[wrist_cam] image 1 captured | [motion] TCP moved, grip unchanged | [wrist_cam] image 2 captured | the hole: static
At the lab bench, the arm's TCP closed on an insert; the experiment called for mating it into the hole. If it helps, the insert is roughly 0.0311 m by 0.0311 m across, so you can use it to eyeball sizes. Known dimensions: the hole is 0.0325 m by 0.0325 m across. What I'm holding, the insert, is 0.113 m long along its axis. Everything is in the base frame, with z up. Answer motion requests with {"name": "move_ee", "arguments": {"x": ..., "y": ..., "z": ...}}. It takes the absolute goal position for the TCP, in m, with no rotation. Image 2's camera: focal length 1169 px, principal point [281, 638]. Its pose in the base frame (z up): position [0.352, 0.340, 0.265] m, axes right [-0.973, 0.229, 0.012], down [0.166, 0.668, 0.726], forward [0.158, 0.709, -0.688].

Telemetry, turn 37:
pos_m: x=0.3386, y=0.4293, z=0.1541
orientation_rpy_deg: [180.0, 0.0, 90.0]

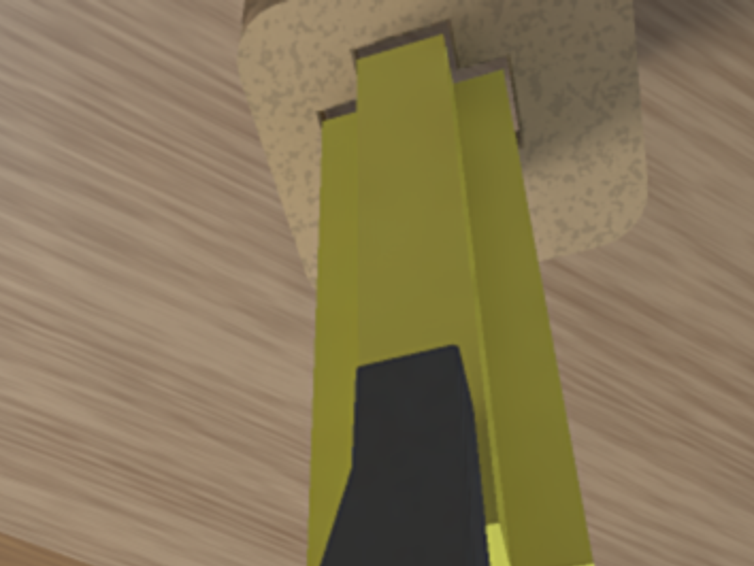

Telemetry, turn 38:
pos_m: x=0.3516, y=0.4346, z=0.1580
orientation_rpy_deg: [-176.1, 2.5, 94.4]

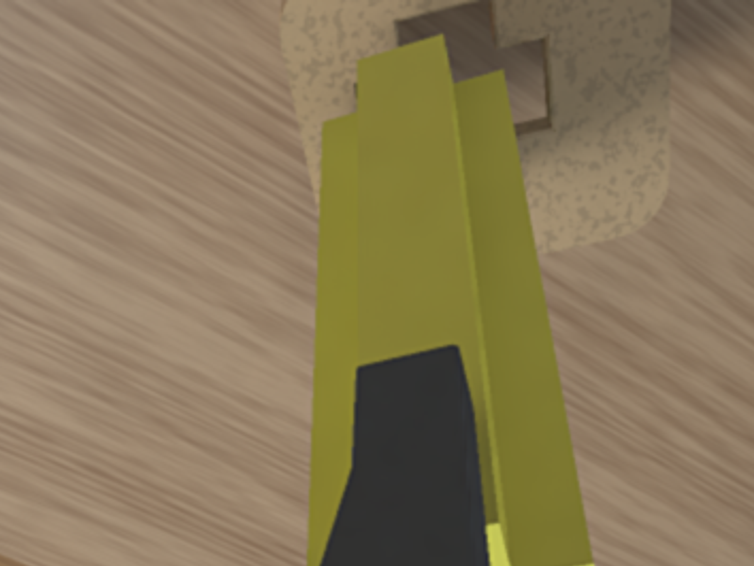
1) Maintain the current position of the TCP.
{"name": "move_ee", "arguments": {"x": 0.3516, "y": 0.4346, "z": 0.1580}}

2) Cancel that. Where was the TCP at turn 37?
x=0.3386, y=0.4293, z=0.1541
